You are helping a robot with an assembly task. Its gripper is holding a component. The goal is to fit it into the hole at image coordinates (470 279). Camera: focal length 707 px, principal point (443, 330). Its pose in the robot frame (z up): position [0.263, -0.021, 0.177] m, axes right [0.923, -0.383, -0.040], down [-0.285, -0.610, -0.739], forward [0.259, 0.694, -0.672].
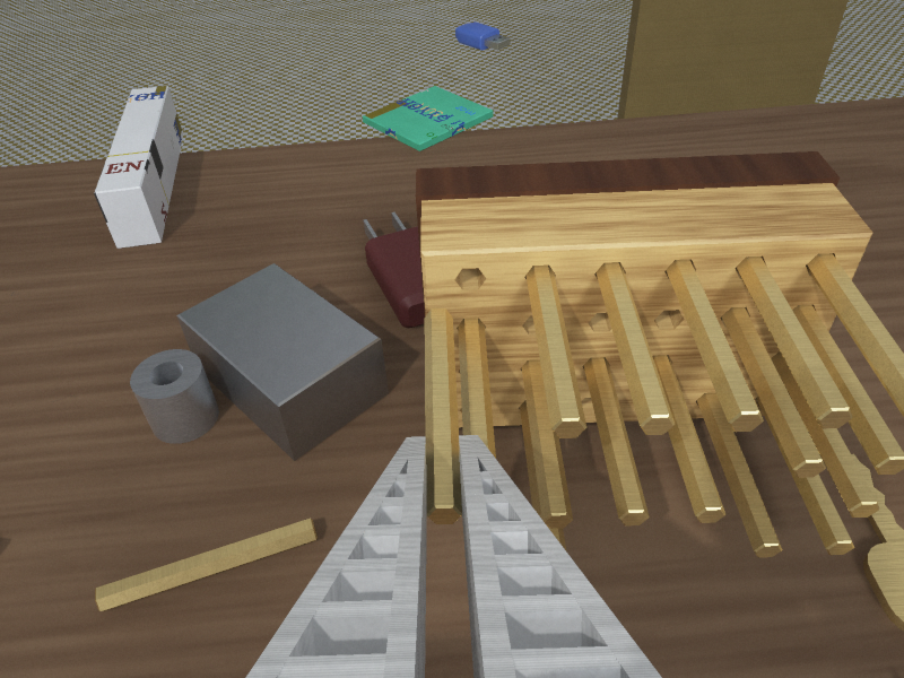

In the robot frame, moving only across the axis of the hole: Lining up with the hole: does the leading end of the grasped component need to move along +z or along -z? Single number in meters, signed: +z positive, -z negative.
+0.0061
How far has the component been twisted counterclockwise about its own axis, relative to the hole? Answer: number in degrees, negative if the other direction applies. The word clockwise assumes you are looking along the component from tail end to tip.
-1
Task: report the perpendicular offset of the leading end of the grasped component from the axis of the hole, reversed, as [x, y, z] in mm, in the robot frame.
[7.8, -3.1, 6.1]
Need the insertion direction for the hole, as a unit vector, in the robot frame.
[0.37, 0.93, 0.00]
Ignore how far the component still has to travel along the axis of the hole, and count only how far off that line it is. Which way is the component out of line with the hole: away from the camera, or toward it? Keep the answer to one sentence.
It is out of line away from the camera.
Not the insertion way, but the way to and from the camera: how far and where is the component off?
6.1 mm too far from the camera
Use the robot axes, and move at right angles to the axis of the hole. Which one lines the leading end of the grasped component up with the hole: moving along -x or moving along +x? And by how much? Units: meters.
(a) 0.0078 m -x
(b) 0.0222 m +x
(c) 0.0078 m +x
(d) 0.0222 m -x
c
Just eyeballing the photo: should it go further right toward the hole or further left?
It should go further right.
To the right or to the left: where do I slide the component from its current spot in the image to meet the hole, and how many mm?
To the right, 8.4 mm
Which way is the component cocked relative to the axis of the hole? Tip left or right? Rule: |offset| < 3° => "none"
none
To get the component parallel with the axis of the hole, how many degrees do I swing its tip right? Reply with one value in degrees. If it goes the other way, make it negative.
+1
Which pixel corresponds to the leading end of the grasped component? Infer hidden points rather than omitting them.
(438, 316)
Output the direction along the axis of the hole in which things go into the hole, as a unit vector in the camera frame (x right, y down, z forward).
[-0.02, -0.67, 0.74]
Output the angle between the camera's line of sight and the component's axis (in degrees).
41°
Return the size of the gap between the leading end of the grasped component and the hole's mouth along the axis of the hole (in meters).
0.0068 m
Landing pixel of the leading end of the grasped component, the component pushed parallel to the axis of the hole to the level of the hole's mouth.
(438, 299)
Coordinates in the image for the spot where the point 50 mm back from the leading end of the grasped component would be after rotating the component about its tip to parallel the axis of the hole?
(441, 482)
